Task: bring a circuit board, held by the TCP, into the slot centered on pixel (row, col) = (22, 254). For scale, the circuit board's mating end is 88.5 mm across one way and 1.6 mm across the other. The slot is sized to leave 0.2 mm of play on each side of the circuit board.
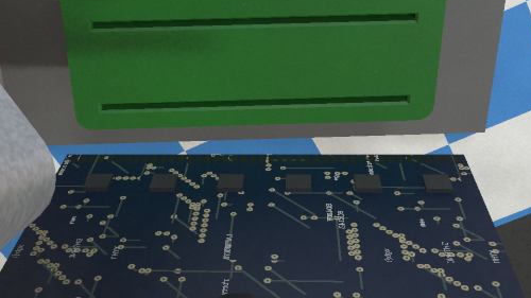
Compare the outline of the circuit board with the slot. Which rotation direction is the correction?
Clockwise
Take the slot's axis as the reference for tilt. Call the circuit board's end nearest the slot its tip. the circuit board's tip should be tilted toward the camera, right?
yes
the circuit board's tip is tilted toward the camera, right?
no
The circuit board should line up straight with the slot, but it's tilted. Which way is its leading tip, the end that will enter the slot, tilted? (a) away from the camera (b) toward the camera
a
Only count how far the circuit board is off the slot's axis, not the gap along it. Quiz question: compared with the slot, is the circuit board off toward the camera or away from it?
Away from it
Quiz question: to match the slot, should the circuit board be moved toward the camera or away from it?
Toward it
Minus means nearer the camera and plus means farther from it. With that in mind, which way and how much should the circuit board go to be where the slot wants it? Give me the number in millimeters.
-10.2 mm
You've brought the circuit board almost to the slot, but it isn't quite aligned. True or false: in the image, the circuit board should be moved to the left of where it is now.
False
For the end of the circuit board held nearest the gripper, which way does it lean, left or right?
left
